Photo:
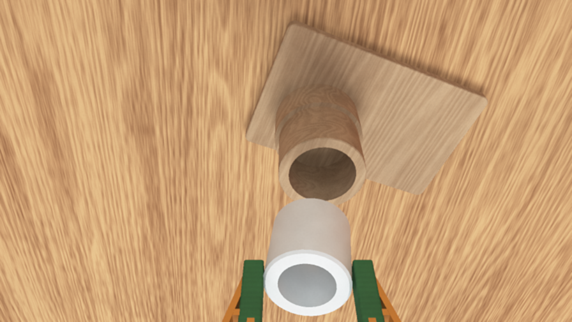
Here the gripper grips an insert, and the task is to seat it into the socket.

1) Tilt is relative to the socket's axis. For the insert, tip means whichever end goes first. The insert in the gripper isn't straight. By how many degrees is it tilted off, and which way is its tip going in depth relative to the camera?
6°, tip away from the camera
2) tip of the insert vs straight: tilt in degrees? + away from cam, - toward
+6°
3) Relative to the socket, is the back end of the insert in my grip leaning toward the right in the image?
No
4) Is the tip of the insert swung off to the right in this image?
Yes.
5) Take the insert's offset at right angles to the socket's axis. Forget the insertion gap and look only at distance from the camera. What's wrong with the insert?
Too close to the camera.
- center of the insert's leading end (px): (311, 230)
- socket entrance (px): (322, 175)
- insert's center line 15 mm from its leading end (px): (309, 258)
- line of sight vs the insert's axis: 38 degrees
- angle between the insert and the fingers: 8 degrees
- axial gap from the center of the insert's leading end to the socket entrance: 33.2 mm
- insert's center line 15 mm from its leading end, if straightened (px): (313, 261)
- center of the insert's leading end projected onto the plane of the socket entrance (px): (307, 174)
